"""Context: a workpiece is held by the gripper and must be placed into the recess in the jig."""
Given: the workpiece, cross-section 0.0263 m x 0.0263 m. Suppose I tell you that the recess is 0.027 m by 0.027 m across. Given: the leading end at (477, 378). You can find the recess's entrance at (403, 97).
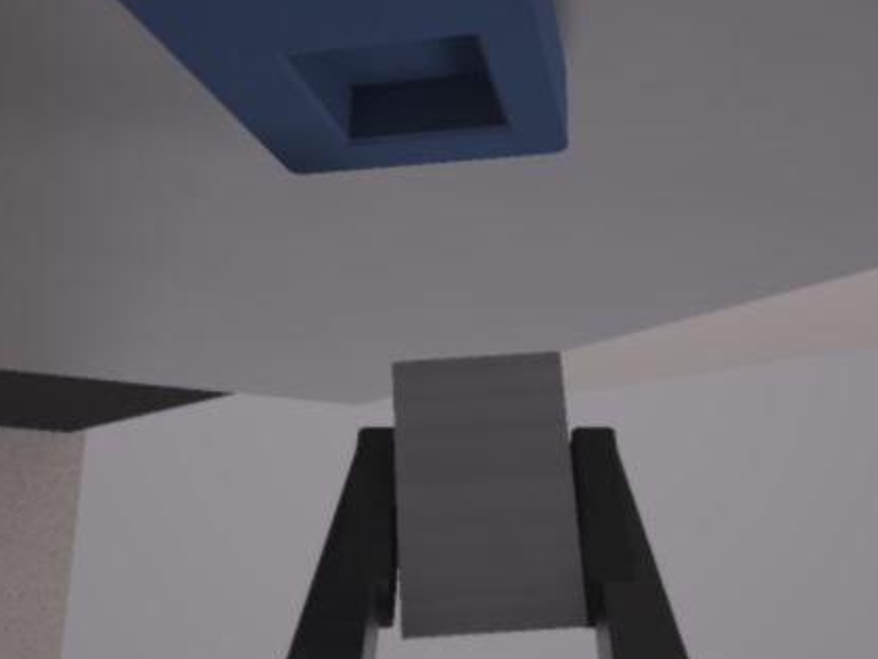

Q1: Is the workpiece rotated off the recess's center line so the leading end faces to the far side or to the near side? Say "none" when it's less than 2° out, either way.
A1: Far side
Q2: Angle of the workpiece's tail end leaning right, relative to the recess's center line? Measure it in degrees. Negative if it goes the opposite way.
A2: 4
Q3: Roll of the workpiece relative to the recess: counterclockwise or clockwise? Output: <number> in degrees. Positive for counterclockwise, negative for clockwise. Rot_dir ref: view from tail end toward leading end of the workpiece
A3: -11
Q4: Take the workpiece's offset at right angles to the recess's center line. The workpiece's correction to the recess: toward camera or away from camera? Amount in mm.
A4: Toward camera, 26.4 mm.
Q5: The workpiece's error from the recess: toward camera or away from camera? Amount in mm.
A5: Away from camera, 26.4 mm.
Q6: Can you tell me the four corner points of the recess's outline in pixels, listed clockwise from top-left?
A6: (282, 59), (472, 38), (506, 130), (348, 144)
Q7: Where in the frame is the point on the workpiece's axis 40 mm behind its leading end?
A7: (493, 626)
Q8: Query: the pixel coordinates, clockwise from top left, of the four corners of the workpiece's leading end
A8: (391, 361), (560, 350), (548, 393), (406, 402)
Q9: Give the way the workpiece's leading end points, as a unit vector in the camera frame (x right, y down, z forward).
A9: [-0.07, -0.94, 0.33]
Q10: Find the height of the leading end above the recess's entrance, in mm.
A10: 38.0 mm
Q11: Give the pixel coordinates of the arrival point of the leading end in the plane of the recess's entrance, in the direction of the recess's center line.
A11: (477, 171)
